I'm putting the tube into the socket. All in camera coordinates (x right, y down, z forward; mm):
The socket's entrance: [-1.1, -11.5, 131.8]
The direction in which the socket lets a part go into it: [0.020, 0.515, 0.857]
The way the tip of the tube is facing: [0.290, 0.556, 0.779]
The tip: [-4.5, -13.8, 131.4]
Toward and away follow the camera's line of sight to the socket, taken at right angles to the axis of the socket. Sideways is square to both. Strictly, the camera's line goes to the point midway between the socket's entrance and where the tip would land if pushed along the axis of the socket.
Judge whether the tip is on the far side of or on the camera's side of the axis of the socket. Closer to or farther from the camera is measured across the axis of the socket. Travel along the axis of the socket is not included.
Far side

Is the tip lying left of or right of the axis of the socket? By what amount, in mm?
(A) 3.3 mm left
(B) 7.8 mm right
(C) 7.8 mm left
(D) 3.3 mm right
A

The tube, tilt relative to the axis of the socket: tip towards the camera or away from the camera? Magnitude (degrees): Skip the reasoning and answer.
Towards, 5°

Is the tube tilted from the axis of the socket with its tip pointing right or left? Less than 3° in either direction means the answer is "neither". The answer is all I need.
Right
